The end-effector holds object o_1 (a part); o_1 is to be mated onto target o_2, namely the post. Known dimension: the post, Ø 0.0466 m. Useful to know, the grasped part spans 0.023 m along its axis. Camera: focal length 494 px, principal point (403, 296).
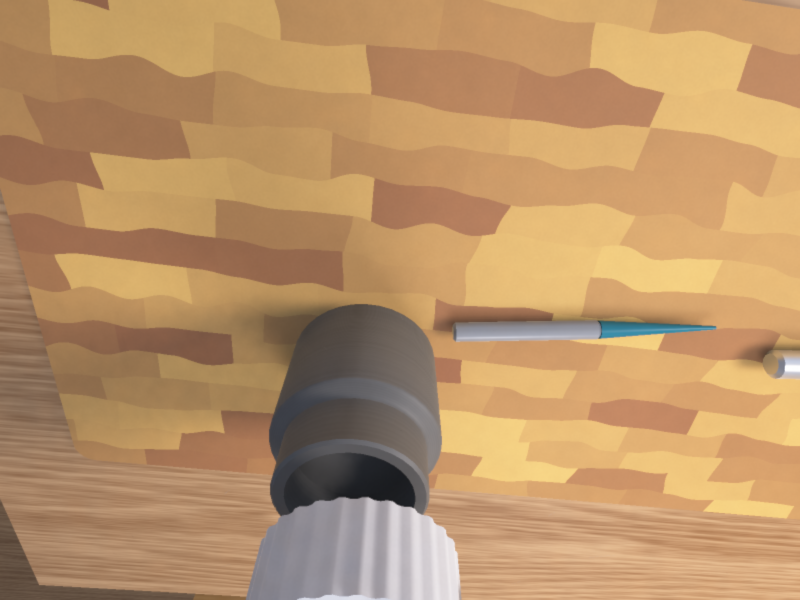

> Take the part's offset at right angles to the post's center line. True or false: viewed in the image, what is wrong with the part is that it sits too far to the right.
True
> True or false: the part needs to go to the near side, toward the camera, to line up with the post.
True
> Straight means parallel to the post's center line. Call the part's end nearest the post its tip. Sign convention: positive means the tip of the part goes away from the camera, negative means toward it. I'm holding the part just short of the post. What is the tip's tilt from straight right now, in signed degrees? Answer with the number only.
-2
